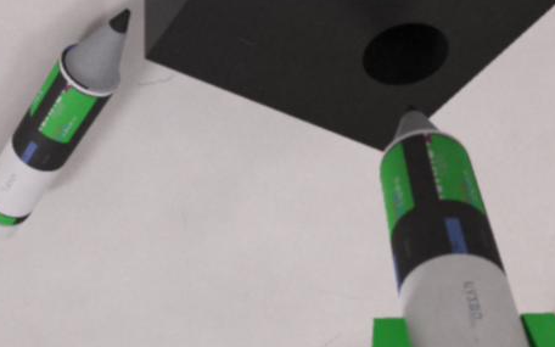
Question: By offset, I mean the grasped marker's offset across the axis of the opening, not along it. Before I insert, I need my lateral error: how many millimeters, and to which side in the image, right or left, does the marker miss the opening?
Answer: 2 mm, left
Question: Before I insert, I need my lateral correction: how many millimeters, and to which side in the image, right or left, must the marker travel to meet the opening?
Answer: 2 mm, right
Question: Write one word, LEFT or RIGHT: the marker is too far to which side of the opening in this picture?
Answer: LEFT
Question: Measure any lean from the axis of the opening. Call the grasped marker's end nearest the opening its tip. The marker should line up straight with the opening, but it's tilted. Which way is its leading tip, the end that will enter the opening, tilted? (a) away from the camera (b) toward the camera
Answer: a
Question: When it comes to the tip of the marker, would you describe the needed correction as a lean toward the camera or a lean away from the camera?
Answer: Toward
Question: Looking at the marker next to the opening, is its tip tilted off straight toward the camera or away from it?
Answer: Its tip is tilted off away from the camera.
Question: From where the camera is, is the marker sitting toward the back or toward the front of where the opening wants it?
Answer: back
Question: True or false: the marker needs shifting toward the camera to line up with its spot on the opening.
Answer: True
